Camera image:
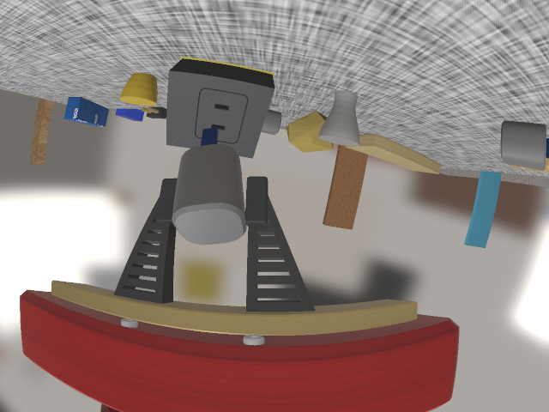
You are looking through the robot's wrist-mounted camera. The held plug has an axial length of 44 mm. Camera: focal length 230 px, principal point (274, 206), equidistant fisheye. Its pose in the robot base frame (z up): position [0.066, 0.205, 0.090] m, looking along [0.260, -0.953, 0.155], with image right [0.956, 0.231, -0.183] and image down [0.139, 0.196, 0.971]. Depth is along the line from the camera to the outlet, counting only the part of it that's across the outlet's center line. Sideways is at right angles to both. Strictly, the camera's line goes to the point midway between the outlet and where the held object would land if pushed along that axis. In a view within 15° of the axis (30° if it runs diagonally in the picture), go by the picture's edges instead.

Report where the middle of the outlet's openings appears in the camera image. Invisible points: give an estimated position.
(219, 117)

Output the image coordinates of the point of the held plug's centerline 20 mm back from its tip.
(211, 173)

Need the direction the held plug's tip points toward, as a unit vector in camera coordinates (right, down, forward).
[-0.15, -0.81, 0.57]

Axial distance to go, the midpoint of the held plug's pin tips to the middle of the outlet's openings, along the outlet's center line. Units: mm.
27 mm

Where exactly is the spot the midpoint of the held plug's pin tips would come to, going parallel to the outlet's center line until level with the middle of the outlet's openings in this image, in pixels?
(220, 112)

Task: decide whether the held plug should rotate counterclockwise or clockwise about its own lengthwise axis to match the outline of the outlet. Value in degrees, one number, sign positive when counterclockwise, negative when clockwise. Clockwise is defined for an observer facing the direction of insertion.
-16.7

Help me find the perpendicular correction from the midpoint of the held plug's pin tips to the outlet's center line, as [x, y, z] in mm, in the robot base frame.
[0.0, -2.1, 2.5]

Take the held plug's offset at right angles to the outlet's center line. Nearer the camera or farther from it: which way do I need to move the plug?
Farther from it.

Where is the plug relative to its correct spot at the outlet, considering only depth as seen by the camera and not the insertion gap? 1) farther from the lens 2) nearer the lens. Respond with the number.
2

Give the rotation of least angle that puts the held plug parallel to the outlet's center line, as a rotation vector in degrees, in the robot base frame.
[-2, -4, 5]

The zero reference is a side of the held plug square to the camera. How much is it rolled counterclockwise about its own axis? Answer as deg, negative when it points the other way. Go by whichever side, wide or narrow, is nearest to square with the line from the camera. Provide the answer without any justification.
13.0

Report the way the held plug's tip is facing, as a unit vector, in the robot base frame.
[-0.11, -0.74, -0.67]

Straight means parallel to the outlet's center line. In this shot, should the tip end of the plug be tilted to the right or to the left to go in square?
It should be tilted to the right.

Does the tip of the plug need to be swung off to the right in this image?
Yes.

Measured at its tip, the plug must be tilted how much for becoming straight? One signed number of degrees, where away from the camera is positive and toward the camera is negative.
+1.9°
